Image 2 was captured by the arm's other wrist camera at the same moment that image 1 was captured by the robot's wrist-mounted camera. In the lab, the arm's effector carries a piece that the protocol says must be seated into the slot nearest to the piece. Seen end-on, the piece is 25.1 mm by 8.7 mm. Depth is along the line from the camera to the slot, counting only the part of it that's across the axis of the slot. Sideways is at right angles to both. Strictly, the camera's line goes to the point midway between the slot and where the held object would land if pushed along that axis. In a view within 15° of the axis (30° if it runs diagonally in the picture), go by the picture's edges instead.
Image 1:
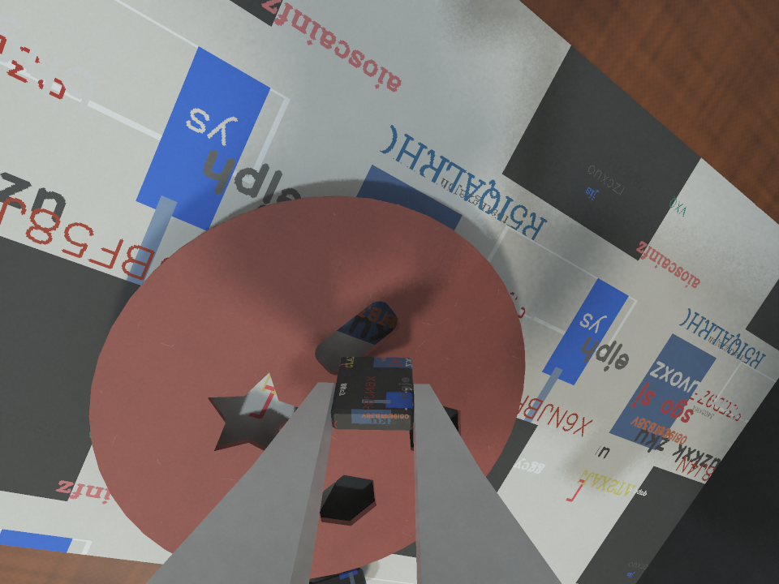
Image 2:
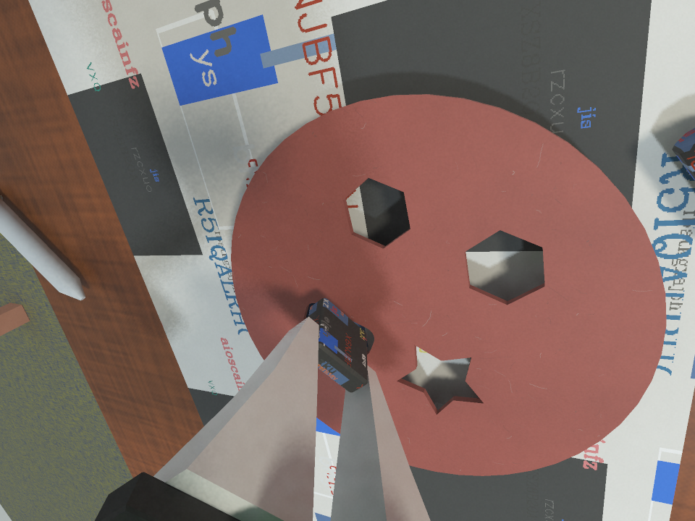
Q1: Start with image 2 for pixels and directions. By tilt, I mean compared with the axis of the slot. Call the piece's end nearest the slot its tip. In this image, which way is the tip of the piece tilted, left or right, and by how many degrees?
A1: Left, 21 degrees
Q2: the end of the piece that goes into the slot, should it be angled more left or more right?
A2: right
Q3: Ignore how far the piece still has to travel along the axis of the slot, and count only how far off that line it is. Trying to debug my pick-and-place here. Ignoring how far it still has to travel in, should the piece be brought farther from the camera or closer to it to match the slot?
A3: Farther
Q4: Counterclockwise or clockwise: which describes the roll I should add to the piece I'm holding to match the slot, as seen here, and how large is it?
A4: Counterclockwise, 33°.
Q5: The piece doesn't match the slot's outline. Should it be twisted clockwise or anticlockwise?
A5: anticlockwise
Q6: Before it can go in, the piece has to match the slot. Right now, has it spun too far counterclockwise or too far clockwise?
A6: clockwise
